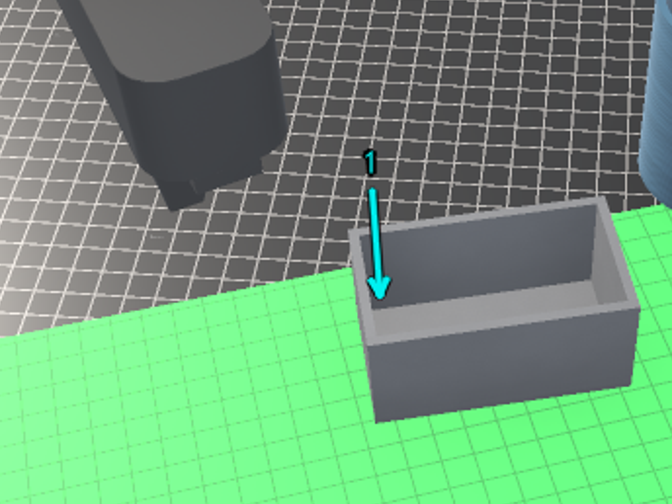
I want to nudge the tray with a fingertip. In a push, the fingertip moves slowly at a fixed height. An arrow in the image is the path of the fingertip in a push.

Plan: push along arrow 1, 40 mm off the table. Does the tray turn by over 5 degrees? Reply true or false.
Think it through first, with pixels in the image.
The push goes from (372, 191) to (379, 295).
In the image, it goes mostly down.
The center of mass is at (490, 315). Projected to the push's height, it's at (490, 283).
The push's line passes left of the center of mass.
Pushing down, left of the center of mass, turns it counterclockwise.
Answer: true
